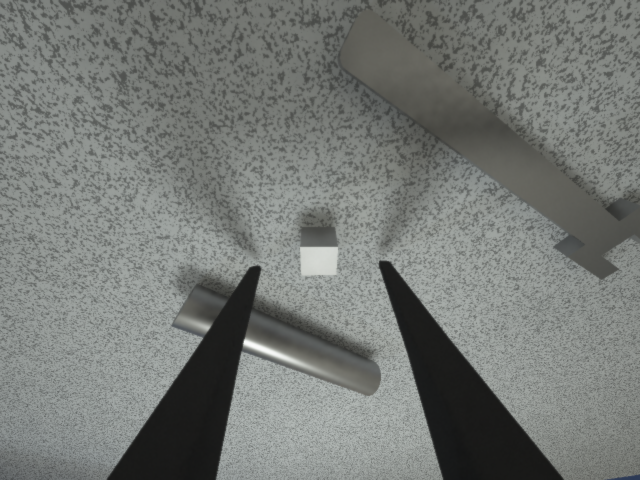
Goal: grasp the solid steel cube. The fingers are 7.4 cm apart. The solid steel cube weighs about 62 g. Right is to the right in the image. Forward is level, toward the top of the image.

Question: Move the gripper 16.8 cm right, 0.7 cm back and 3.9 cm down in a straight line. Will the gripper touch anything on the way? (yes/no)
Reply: yes
